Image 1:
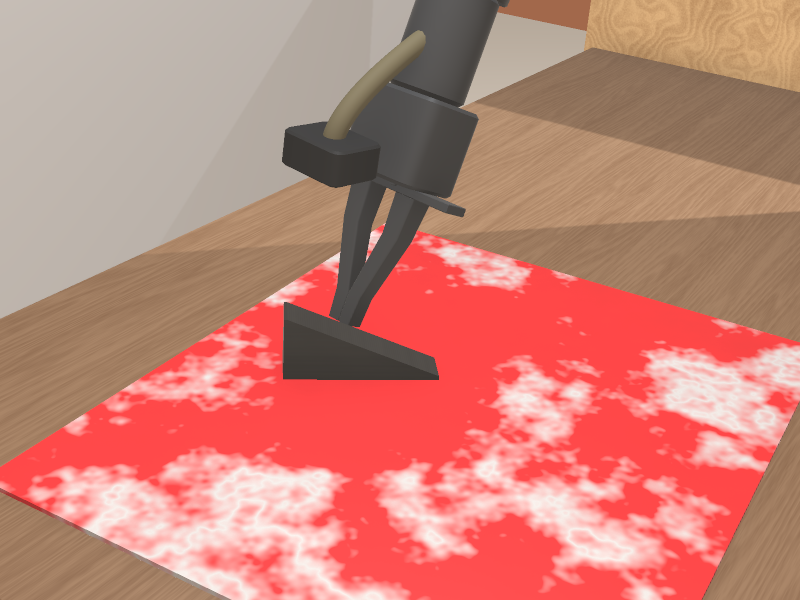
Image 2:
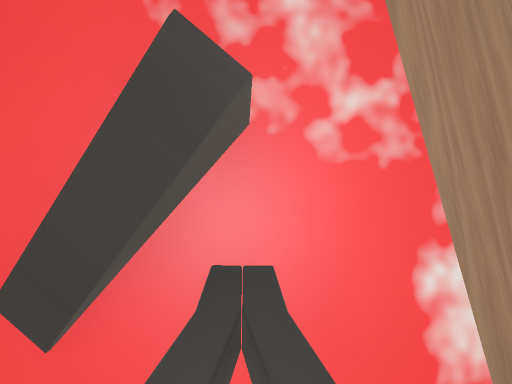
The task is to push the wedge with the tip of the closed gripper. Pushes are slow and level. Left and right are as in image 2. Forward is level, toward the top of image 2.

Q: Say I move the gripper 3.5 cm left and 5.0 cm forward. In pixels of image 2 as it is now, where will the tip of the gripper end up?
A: (132, 125)

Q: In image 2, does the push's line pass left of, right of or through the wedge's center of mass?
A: Right of it

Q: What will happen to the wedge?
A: It slides, and turns counterclockwise by about 15° (seen from above).

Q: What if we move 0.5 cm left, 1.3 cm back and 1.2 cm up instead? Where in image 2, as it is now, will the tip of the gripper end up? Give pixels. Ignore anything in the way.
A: (222, 341)
